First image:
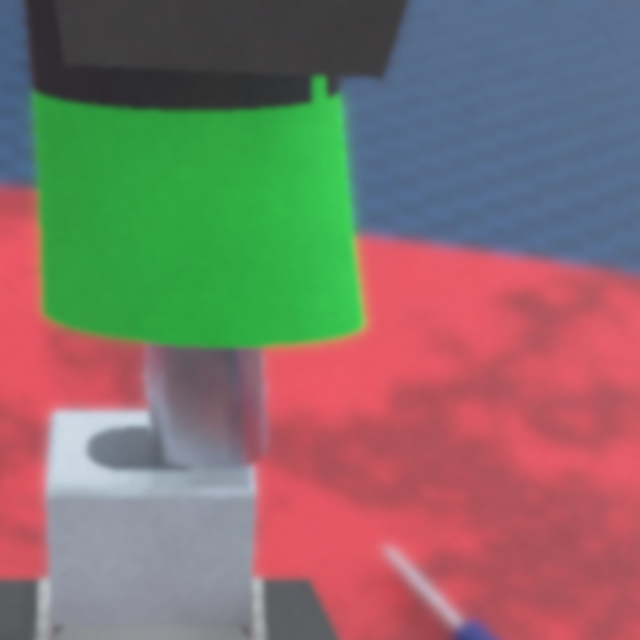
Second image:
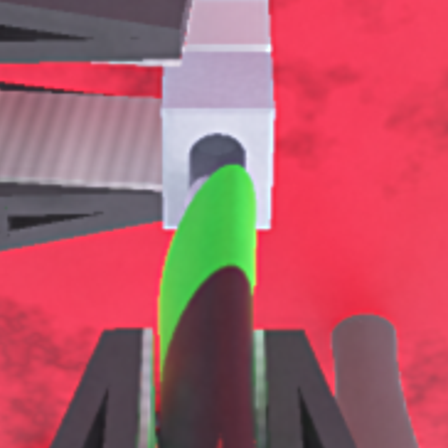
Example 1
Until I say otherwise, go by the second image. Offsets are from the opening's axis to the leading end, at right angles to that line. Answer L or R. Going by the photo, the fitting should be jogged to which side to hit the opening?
R
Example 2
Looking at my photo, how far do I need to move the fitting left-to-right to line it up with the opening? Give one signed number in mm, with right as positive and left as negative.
+0.9 mm
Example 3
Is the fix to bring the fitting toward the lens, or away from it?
Toward the lens, 3.9 mm.
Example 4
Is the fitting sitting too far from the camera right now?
Yes
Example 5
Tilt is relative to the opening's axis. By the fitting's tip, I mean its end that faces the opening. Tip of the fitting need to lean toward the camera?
Yes
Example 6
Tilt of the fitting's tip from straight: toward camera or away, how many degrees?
Away, 4.7°
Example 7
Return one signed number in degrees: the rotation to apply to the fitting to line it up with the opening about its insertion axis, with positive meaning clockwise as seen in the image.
-14.8
